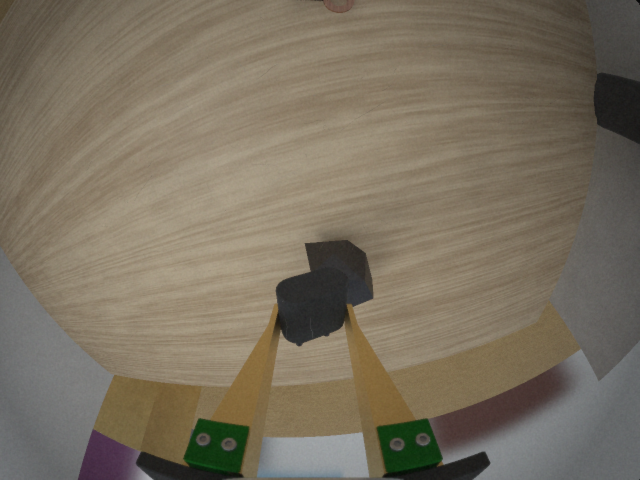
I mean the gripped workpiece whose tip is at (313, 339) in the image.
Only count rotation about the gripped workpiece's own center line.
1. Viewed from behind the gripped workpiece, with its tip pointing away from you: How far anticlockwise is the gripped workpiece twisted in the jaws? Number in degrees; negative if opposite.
24

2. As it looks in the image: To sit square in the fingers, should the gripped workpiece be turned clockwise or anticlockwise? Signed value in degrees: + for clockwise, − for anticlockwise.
24

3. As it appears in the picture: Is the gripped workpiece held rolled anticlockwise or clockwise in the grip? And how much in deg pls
Anticlockwise, 24°

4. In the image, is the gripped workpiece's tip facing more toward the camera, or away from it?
Away
